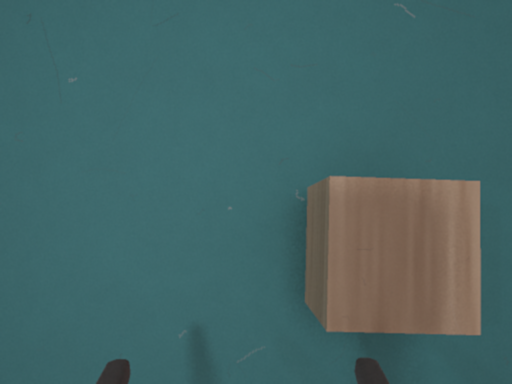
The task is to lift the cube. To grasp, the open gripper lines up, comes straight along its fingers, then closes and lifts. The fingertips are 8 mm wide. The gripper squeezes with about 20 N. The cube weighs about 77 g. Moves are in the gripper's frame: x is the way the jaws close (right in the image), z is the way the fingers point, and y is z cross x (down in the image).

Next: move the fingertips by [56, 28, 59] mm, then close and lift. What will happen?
A finger catches its edge, and pushes it aside.
